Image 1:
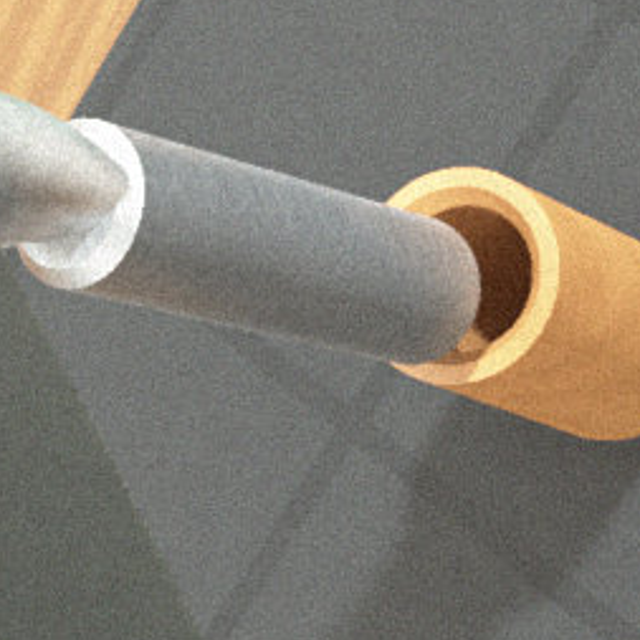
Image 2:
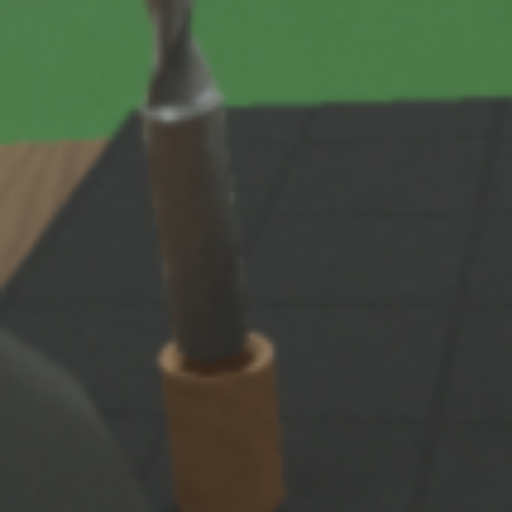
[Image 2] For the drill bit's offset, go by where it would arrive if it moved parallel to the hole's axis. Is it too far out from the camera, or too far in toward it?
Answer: Too far in toward the camera, 2.5 mm.
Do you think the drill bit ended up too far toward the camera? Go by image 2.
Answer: Yes
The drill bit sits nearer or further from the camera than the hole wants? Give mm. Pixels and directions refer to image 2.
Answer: Nearer, 2.5 mm.
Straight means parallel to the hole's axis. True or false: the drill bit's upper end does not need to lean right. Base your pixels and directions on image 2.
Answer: false
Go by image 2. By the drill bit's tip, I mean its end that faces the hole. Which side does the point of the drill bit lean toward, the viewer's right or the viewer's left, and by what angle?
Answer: The viewer's right, 2°
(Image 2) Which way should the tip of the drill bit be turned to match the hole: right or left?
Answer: Left
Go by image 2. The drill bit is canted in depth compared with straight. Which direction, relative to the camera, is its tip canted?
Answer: Away from the camera
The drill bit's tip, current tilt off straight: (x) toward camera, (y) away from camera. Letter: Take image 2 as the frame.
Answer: y
